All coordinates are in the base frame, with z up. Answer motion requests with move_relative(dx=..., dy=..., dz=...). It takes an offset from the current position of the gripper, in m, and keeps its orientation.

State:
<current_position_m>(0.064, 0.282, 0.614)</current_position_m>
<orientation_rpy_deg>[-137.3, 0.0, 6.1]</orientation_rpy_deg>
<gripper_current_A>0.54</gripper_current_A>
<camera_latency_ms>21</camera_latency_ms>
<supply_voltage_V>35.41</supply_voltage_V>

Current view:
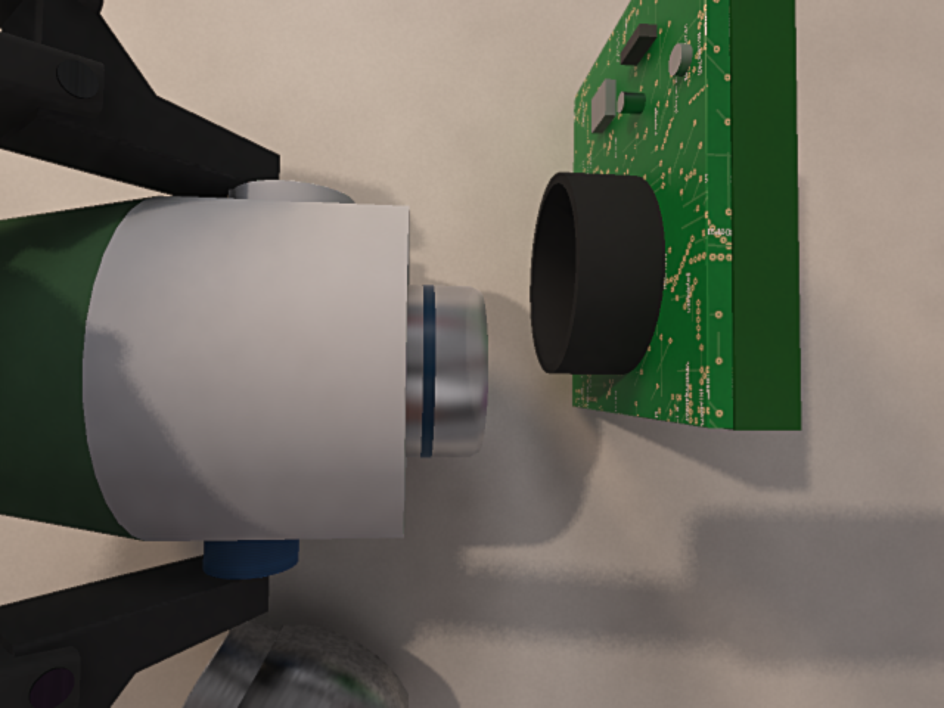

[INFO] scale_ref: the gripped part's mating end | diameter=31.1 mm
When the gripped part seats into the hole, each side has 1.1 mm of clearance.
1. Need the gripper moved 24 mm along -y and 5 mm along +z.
move_relative(dx=0.000, dy=-0.024, dz=0.005)

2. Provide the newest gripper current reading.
0.54 A
